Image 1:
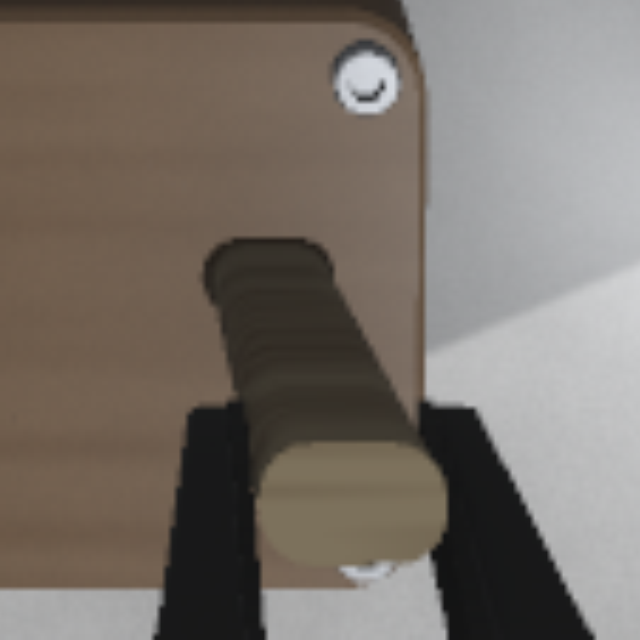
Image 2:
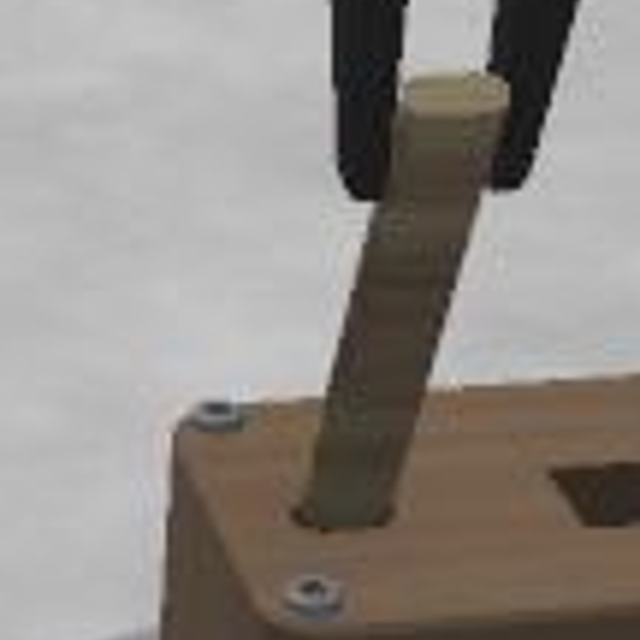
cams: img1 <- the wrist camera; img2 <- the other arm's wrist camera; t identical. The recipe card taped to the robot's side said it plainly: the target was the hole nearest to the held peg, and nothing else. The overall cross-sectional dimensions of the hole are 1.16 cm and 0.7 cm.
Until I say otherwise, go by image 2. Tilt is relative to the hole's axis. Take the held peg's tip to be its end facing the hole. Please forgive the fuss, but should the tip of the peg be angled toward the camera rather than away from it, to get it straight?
Yes

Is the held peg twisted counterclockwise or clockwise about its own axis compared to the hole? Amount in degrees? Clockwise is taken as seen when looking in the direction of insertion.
0.0 degrees

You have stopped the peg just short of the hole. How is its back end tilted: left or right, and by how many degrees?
Right, 6.1°

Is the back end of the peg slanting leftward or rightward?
It slants rightward.

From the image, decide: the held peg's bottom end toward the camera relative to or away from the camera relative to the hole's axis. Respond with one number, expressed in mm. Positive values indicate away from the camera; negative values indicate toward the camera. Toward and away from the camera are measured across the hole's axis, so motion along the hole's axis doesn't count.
-0.4

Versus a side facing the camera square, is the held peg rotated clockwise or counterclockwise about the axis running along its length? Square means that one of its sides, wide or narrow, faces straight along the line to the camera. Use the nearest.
counterclockwise
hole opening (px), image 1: (268, 277)
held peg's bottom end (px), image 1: (270, 280)
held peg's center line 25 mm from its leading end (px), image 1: (295, 348)
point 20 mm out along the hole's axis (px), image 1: (286, 436)
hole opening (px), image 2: (343, 514)
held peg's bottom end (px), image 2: (344, 507)
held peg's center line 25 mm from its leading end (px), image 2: (386, 352)
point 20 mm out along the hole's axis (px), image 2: (359, 349)
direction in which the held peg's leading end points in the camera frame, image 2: [0.01, 0.59, 0.81]
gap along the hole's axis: 1.2 mm
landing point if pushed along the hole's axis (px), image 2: (343, 516)
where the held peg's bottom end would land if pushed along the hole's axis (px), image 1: (269, 272)
